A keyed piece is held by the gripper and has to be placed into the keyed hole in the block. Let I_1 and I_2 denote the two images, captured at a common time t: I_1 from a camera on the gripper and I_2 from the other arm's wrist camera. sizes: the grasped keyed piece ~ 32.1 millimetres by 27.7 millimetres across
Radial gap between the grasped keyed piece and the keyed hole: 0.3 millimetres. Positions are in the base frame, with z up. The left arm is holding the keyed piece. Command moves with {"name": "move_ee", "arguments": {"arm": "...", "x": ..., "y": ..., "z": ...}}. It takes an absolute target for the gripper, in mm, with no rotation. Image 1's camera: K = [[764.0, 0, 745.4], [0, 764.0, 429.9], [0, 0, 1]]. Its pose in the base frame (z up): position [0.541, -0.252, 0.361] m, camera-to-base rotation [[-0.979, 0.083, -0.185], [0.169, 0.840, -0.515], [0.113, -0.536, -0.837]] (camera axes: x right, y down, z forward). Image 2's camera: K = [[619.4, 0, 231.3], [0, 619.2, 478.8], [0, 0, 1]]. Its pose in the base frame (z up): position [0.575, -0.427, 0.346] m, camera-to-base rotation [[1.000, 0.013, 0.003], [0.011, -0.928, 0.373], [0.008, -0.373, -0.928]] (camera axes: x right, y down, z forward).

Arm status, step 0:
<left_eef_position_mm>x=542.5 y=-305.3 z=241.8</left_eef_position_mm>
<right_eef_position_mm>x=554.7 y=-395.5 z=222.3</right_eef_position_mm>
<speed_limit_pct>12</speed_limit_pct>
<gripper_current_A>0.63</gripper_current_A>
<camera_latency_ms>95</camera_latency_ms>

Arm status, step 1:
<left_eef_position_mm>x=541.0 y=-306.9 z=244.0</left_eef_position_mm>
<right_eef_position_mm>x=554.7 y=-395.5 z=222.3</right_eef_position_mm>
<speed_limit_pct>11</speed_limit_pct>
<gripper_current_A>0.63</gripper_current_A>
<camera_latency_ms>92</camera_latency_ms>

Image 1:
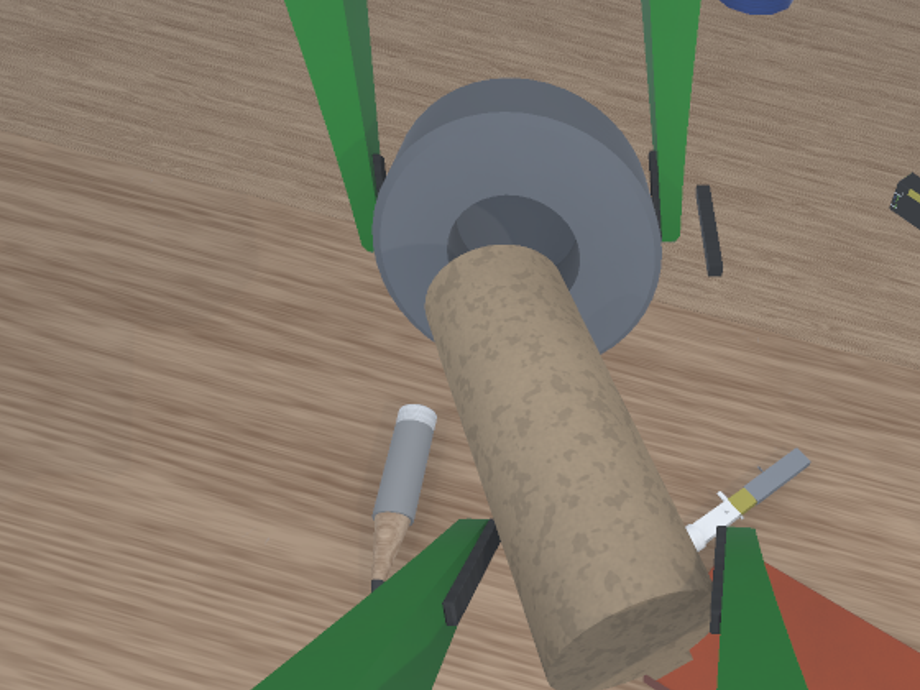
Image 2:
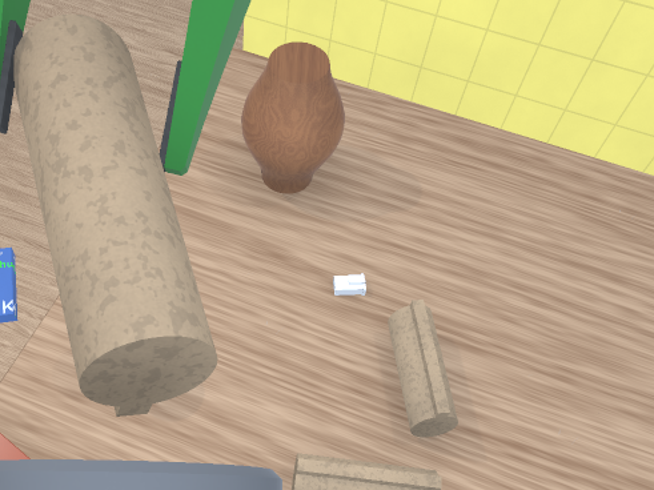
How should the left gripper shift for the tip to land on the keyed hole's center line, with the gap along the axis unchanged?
{"name": "move_ee", "arguments": {"arm": "left", "x": 538.1, "y": -307.2, "z": 244.7}}

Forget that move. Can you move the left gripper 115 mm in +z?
{"name": "move_ee", "arguments": {"arm": "left", "x": 541.0, "y": -306.9, "z": 359.0}}
